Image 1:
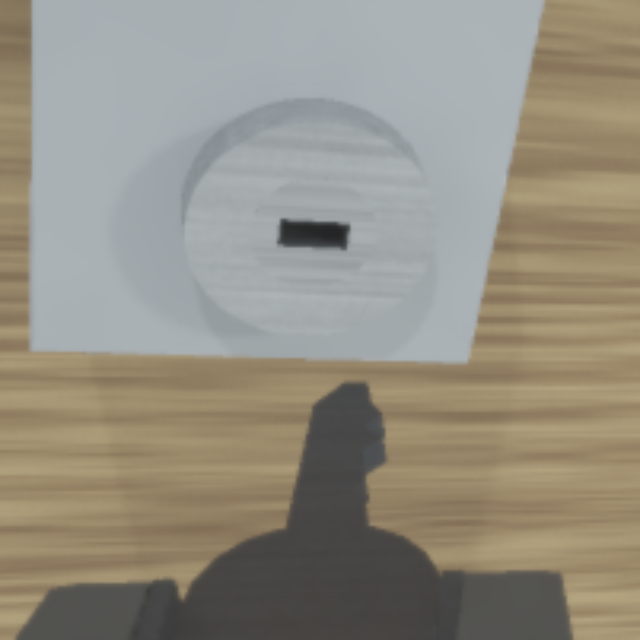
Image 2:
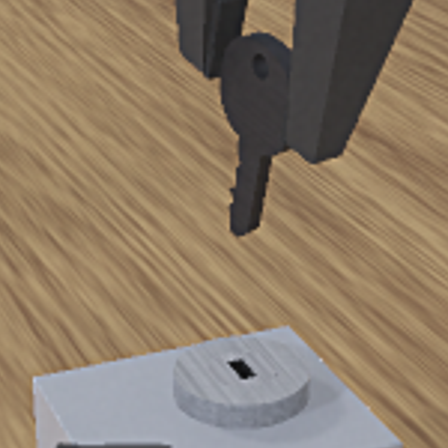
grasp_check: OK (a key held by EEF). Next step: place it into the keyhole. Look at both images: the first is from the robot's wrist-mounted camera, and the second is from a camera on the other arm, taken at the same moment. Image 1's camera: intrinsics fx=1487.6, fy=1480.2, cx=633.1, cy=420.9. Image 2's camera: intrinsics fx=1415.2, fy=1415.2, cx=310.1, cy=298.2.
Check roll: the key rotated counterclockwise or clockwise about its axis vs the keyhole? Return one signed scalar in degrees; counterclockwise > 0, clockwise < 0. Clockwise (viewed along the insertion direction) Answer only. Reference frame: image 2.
14
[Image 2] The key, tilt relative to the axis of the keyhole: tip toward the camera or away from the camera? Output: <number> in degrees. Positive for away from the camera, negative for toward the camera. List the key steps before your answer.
If it were straight, the key would be seen about 65° from end-on
It's seen about 53° from end-on
Its back end leans 65 - 53 = 12° toward the camera, so its tip points away from the camera
=> 12
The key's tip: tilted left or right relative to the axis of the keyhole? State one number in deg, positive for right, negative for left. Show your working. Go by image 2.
Tip at (239, 232)
30 mm back along its center line: (266, 81)
If it were straight, that would be at (241, 62)
The difference has a component of 24.9 px right
At about 6.31 px/mm, that's 24.9 / 6.31 = 3.9 mm
Its back end leans asin(3.9 / 30) = 7° that way, so its tip points left
=> -7
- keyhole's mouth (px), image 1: (313, 234)
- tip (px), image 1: (358, 393)
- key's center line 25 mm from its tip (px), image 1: (318, 604)
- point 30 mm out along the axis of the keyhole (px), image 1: (357, 422)
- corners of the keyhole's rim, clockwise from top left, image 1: (280, 218), (350, 223), (346, 249), (276, 245)
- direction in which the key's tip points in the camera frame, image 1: [-0.03, -0.62, 0.78]
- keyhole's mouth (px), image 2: (241, 369)
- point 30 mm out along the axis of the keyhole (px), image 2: (243, 215)
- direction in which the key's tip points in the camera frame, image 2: [-0.17, 0.76, 0.63]
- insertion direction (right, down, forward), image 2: [-0.03, 0.89, 0.46]
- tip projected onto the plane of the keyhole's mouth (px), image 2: (238, 368)
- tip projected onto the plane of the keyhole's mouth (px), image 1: (319, 230)
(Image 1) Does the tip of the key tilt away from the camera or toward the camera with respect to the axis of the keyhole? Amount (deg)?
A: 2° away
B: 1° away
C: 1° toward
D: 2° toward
A
